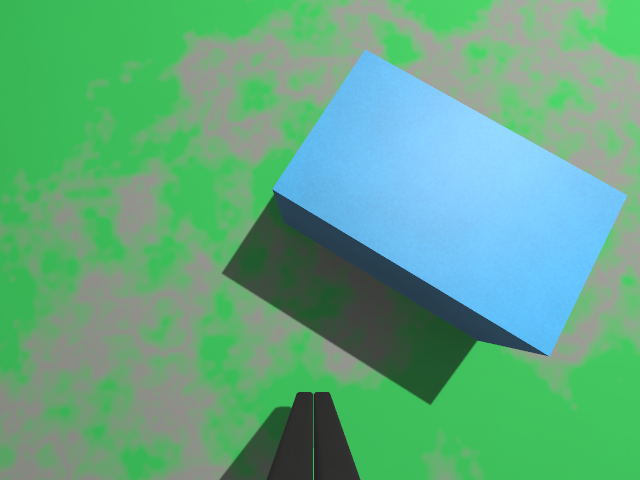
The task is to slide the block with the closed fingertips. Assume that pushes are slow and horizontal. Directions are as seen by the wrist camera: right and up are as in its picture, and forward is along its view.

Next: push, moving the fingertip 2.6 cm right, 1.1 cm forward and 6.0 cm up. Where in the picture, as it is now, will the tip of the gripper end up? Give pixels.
(387, 213)

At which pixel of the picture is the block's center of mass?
(427, 211)

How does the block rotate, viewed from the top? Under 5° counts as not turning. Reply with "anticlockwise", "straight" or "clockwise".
clockwise
